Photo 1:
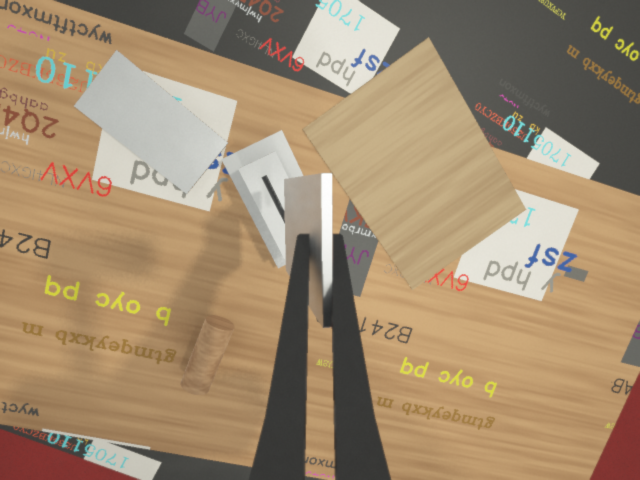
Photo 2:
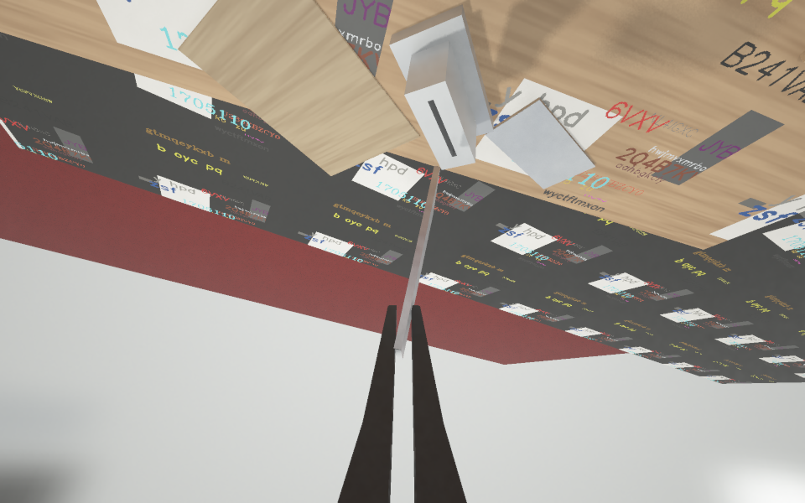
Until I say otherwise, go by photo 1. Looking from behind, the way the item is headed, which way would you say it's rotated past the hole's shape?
Clockwise.

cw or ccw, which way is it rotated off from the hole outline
cw

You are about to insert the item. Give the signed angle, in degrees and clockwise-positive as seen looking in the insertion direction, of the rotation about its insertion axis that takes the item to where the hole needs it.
-25°

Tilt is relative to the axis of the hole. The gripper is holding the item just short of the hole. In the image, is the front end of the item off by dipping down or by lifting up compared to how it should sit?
down

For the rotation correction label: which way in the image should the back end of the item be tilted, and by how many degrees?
Left, 5°

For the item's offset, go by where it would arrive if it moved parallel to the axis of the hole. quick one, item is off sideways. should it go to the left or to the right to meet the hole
to the left
